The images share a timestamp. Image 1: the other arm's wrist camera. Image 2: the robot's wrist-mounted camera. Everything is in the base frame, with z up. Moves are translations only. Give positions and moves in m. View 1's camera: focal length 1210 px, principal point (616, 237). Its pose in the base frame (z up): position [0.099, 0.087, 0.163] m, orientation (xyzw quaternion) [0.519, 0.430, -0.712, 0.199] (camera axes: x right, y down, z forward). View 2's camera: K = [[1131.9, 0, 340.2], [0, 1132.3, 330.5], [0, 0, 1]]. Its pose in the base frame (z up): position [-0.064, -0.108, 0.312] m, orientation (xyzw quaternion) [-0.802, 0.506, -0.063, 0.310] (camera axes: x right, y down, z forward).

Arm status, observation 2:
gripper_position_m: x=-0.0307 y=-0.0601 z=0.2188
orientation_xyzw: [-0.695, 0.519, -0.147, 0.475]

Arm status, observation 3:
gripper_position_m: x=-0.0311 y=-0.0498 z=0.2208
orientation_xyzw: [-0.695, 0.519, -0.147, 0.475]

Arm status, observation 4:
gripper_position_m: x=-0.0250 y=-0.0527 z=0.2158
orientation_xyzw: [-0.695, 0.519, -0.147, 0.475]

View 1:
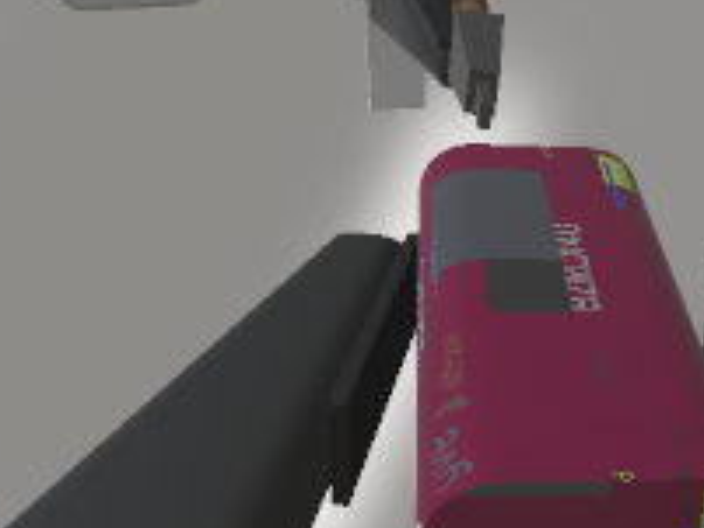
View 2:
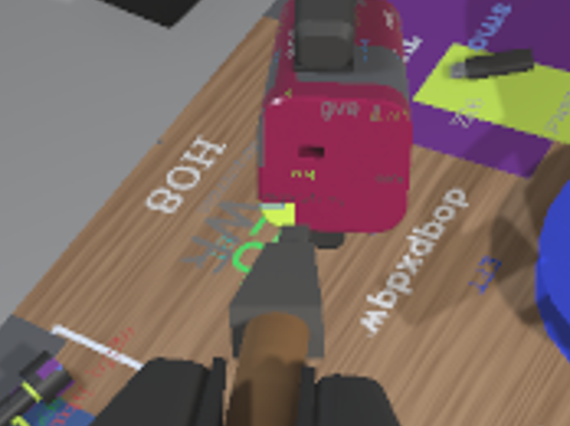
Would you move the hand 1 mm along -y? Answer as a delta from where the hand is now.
x=0.0000 y=-0.0010 z=0.0000
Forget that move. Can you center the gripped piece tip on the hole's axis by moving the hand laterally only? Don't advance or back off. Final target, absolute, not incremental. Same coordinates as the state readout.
x=-0.0248 y=-0.0537 z=0.2149
